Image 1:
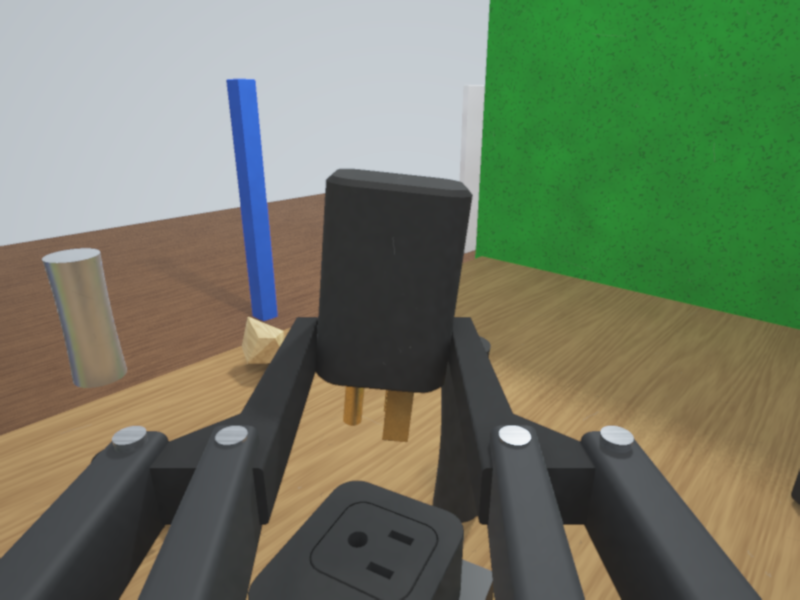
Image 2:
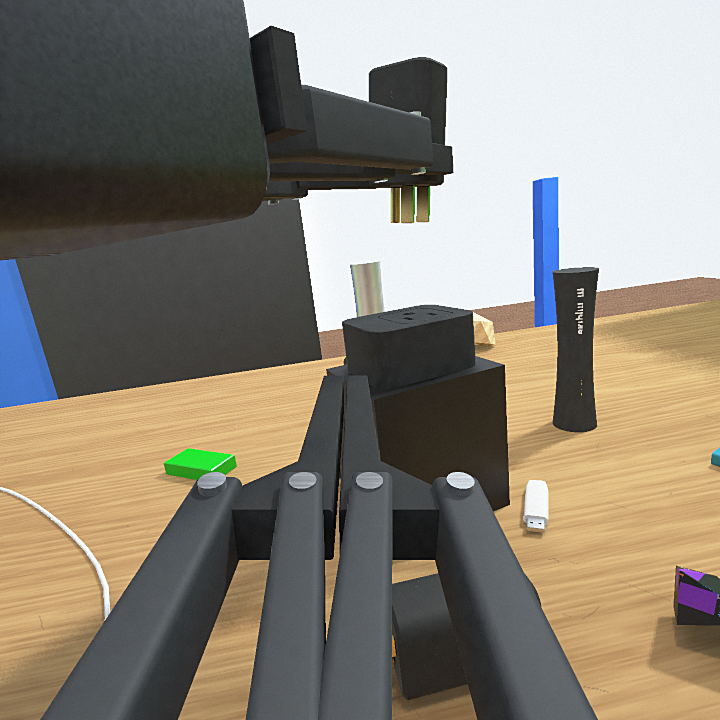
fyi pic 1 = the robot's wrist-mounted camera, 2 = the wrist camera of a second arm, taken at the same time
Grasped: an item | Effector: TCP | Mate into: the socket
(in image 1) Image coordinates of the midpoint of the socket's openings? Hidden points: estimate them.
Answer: (375, 546)
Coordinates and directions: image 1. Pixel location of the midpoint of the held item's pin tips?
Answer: (375, 423)
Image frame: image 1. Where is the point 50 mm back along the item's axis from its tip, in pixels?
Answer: (394, 232)
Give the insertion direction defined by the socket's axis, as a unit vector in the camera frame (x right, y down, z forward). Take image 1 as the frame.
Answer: [0.00, 0.93, 0.37]
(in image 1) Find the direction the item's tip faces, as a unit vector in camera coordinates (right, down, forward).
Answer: [-0.10, 0.94, 0.34]
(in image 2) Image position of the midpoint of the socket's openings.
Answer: (414, 315)
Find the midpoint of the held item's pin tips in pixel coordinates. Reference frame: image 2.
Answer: (405, 222)
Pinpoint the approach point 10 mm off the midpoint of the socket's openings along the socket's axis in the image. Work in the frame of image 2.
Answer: (412, 294)
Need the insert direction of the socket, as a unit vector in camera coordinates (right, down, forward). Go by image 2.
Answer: [0.12, 0.96, 0.26]
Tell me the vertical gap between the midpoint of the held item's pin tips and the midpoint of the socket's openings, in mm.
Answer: 43.4 mm
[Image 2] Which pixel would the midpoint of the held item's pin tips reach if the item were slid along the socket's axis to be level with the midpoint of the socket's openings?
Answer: (414, 315)
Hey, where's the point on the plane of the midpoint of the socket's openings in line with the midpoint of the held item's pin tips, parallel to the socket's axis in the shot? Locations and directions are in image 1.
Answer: (377, 551)
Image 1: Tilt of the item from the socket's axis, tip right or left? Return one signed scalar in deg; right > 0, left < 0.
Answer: -6.0
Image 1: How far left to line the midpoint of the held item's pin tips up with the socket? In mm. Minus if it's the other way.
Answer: 0.7
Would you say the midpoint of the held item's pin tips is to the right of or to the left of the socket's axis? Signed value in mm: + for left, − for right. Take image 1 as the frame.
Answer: -0.7
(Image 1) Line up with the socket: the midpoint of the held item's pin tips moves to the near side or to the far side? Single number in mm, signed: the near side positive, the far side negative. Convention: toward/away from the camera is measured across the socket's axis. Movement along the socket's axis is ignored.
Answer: -1.8
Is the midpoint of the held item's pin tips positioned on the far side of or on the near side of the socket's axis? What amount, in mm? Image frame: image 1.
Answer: Near side, 1.8 mm
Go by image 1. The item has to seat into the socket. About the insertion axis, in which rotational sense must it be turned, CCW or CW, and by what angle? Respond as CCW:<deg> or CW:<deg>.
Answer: CW:27.1
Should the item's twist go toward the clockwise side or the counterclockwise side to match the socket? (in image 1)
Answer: clockwise
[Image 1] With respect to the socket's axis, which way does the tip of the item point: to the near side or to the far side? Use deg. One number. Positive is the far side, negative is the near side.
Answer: -1.2
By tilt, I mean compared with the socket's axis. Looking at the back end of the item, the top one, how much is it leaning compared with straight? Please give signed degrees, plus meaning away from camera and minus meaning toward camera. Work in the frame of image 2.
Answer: -2.0°
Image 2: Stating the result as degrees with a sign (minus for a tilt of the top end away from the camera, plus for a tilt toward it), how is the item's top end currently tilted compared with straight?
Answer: +2.0°
